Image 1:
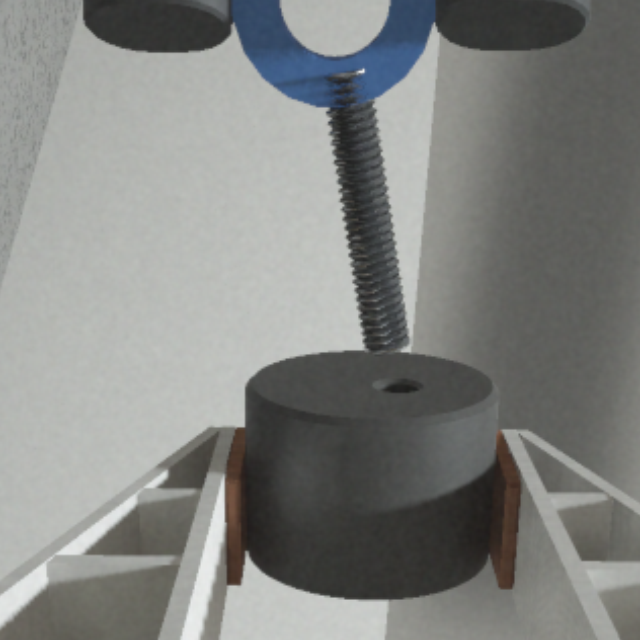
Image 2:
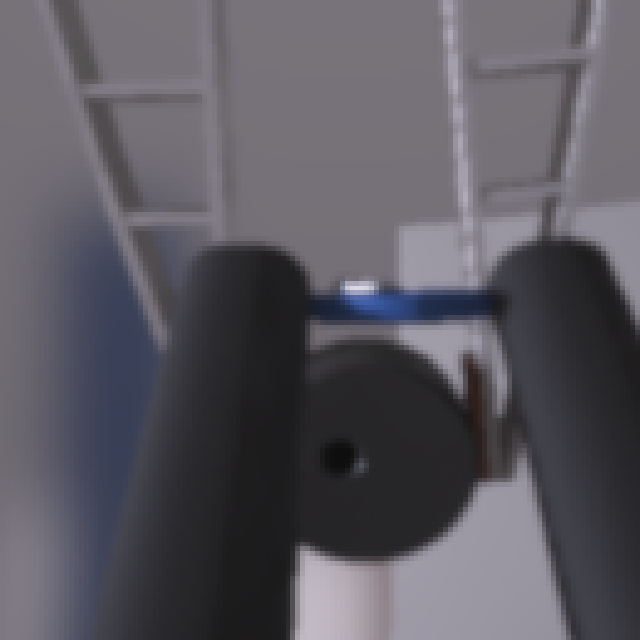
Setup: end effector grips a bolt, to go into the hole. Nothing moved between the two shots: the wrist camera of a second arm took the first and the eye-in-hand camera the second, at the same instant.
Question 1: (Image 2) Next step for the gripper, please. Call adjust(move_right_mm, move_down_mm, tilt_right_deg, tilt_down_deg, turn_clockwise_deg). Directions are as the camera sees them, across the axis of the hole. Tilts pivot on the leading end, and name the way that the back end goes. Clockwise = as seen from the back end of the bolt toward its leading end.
adjust(-0.8, 26.9, -10, 6, 0)
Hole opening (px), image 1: (397, 385)
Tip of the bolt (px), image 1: (387, 346)
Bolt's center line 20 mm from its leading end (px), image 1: (357, 151)
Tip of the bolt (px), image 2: (347, 295)
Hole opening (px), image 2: (342, 458)
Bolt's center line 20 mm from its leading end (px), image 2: (375, 301)
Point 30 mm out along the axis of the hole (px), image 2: (339, 524)
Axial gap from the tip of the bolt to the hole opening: 12.0 mm
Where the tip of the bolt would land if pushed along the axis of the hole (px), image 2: (347, 284)
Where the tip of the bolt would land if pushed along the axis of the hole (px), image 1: (383, 456)
